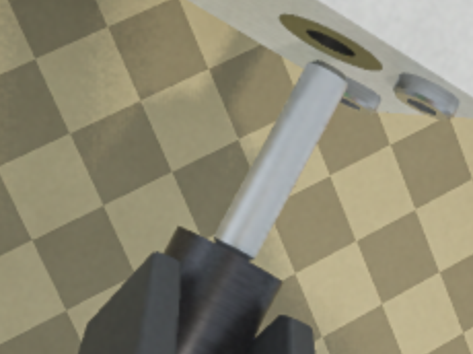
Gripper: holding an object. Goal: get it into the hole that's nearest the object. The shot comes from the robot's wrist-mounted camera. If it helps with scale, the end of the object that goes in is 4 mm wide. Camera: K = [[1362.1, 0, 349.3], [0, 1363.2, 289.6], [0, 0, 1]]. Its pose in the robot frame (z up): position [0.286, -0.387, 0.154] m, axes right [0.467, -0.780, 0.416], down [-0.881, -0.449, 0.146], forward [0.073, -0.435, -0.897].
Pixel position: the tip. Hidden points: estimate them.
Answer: (330, 68)
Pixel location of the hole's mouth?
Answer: (330, 42)
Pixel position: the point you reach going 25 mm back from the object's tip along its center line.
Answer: (191, 327)
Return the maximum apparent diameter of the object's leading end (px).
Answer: 33 px
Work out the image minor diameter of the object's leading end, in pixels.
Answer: 6 px
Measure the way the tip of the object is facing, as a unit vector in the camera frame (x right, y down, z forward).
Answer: [0.47, -0.88, 0.06]
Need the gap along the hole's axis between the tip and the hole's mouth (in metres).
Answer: 0.0024 m
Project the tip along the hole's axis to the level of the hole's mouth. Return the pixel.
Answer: (342, 43)
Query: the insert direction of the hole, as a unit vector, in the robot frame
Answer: [1.00, 0.04, 0.00]
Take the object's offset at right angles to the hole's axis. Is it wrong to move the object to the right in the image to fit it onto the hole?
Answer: Yes
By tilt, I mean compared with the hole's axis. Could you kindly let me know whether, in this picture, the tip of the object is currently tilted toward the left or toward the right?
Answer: The tip is tilted toward the right.
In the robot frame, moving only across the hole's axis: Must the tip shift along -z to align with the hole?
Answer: Yes
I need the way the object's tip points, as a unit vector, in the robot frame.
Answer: [1.00, 0.01, 0.01]
